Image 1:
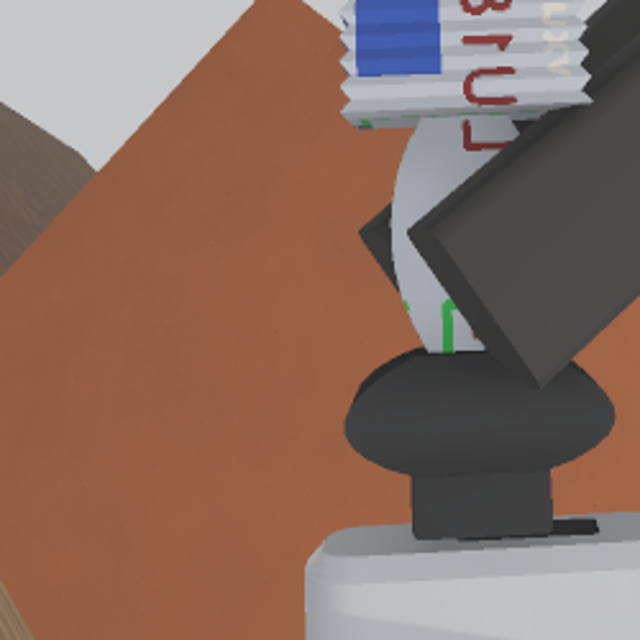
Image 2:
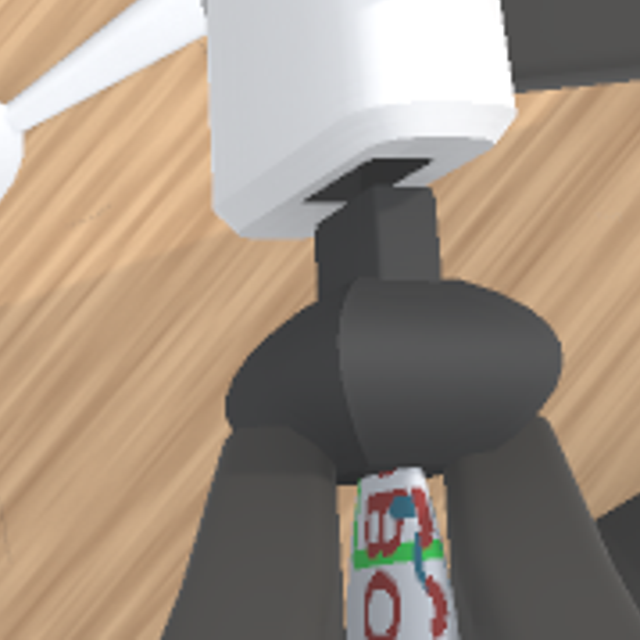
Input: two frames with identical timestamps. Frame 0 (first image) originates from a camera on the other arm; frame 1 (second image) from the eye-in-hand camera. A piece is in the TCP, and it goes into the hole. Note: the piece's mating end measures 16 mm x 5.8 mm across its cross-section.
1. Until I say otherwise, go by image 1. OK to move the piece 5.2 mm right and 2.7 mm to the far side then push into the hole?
Not yet. Swing the piece's tail end 2° to the near side, pivoting on its tip. Then make that move, and guide it straight in.

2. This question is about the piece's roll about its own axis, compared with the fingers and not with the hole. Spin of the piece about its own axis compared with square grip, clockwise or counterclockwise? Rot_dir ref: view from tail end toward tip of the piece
Clockwise
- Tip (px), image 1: [482, 530]
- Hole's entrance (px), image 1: [527, 529]
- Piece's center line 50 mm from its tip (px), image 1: [462, 90]
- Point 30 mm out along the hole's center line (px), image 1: [511, 260]
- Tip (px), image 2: [372, 207]
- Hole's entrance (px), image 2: [365, 182]
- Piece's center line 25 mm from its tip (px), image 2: [395, 561]
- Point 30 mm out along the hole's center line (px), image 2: [407, 627]
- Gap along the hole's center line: 0.9 mm
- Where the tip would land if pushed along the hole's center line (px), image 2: [371, 195]
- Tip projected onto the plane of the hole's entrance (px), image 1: [483, 539]

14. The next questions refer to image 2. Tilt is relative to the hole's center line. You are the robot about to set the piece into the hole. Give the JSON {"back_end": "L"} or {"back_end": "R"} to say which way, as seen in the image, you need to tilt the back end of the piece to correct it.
{"back_end": "R"}

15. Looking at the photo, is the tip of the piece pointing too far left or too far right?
It's pointing too far right.
